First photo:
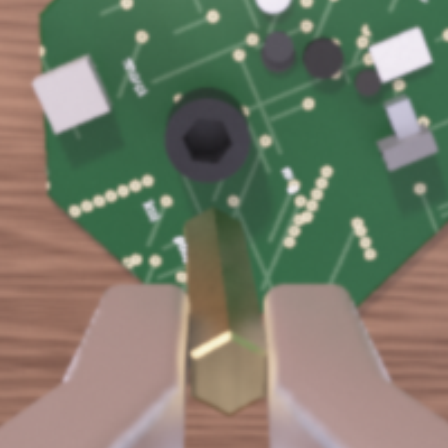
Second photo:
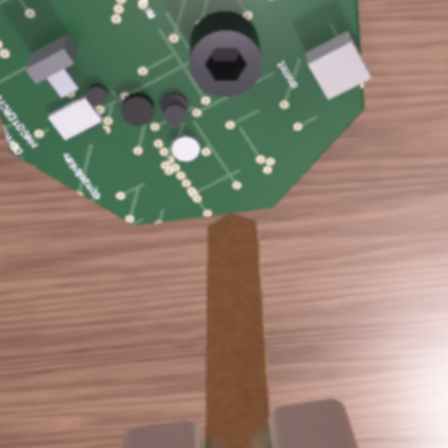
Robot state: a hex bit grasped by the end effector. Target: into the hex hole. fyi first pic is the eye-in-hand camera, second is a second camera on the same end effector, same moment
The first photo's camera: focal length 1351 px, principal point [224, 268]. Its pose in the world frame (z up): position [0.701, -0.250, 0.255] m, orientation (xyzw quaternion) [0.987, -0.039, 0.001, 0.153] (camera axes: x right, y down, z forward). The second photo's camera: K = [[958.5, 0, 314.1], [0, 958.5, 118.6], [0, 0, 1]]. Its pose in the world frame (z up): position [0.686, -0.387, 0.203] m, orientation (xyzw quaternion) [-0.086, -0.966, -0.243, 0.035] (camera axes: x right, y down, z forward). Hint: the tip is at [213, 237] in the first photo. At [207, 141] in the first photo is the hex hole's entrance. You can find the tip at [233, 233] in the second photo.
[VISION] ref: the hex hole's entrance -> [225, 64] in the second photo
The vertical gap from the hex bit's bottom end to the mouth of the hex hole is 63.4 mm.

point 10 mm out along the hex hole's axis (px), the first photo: [207, 153]
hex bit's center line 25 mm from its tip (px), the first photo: [219, 287]
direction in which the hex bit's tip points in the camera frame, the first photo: [-0.04, -0.26, 0.96]
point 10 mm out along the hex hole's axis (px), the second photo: [227, 84]
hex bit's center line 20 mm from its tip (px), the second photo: [236, 319]
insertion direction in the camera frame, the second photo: [-0.11, -0.46, 0.88]
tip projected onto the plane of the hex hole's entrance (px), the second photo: [223, 66]
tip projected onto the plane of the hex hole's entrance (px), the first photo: [210, 139]
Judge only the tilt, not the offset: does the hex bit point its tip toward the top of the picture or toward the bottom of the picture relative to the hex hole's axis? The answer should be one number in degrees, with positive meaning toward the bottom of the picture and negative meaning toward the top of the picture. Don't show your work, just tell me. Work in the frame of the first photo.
+2.3
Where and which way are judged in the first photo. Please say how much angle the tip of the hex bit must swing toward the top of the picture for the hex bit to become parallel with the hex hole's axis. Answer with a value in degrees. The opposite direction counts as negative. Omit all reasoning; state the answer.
+2.3
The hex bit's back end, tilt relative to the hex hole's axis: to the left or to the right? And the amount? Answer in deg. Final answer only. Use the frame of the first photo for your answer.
right, 1.2 degrees
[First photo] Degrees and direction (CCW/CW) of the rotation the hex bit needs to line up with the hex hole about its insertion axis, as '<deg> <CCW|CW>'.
23.0 CCW
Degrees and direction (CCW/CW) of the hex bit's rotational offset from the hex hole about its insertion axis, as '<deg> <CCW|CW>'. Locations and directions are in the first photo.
23.0 CW
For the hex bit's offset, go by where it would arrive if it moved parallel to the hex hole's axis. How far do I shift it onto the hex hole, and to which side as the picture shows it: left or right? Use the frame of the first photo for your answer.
0.6 mm to the left
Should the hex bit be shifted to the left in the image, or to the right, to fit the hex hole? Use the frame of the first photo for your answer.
It should be shifted to the left.
